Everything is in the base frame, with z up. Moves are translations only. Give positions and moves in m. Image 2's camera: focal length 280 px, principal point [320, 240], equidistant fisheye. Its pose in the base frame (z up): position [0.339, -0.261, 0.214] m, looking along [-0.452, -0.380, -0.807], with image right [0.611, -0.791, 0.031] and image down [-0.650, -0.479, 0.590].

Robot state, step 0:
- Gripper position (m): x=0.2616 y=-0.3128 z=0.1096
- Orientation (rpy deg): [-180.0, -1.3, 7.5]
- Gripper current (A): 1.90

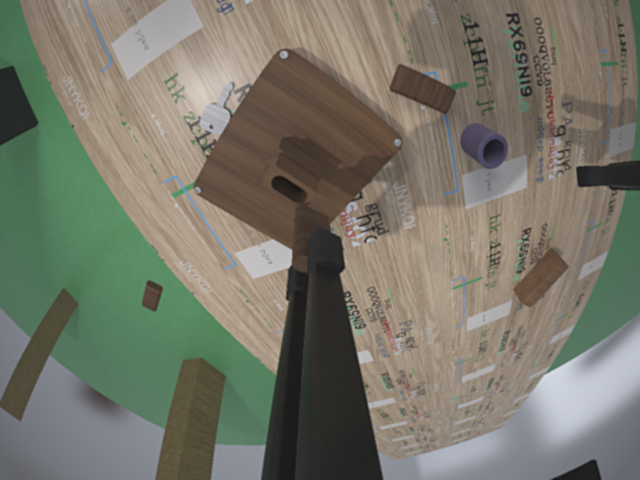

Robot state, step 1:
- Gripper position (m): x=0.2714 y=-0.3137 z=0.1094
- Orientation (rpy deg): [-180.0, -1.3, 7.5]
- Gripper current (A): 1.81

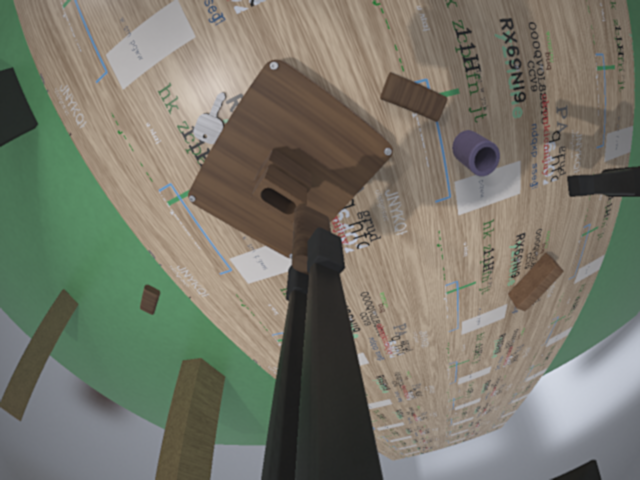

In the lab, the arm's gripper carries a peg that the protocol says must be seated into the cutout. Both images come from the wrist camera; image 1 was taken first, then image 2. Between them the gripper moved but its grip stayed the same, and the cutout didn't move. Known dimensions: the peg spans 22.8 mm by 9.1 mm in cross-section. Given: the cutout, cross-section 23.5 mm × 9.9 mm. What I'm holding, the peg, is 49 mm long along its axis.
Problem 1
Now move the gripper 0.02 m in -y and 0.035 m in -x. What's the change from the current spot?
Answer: x=-0.0350 y=-0.0200 z=0.0000
